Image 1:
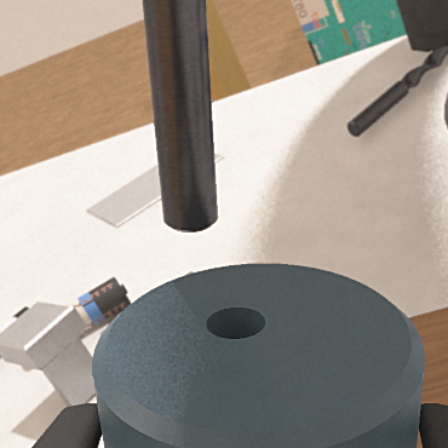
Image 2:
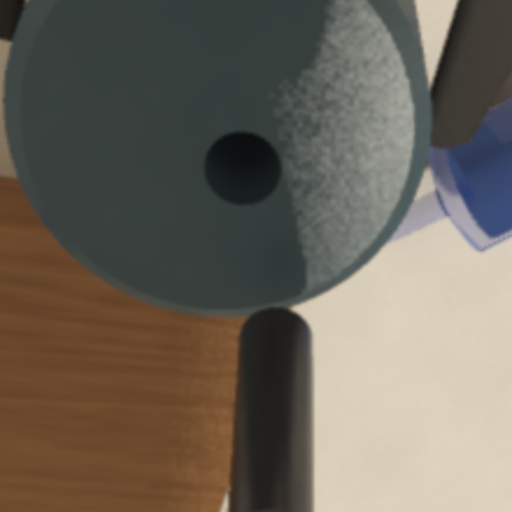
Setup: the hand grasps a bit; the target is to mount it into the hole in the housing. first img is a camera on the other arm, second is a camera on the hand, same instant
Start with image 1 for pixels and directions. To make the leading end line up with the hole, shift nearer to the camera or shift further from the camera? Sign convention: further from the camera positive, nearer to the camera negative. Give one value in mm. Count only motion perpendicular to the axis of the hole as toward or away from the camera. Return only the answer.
-16.4
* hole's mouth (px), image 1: (235, 322)
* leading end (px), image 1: (191, 222)
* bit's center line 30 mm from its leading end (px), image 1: (176, 32)
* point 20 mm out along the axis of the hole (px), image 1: (230, 202)
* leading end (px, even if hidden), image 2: (276, 336)
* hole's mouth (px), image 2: (242, 168)
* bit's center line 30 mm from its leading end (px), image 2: (272, 475)
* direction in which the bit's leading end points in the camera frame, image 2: [-0.02, -0.62, 0.78]
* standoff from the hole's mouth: 9.3 mm
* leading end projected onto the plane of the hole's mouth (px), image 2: (277, 300)
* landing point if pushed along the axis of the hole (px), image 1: (195, 273)
